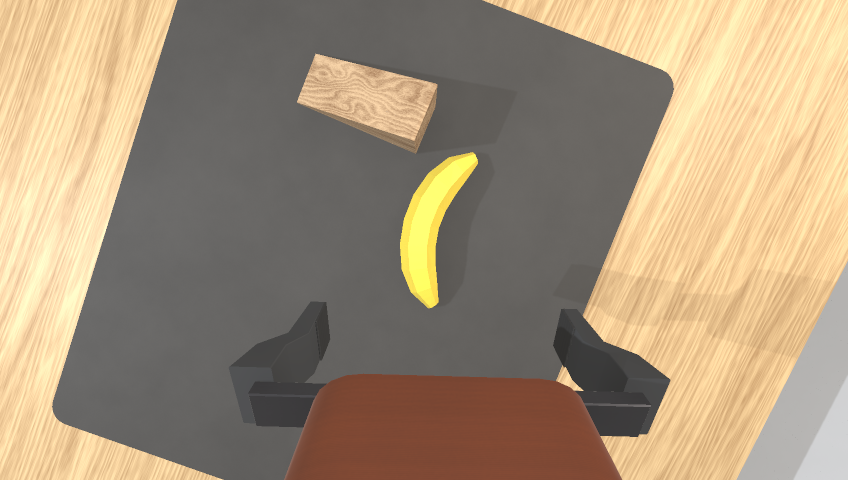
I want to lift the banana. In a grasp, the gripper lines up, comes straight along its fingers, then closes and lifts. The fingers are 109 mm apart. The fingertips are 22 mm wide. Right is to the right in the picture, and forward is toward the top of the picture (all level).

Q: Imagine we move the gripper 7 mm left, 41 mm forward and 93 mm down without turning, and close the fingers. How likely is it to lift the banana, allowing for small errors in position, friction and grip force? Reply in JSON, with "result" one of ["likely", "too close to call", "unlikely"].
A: {"result": "likely"}

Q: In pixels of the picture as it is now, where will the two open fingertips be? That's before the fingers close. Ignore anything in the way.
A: [353, 228] and [499, 233]

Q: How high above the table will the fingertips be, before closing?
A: 12 mm
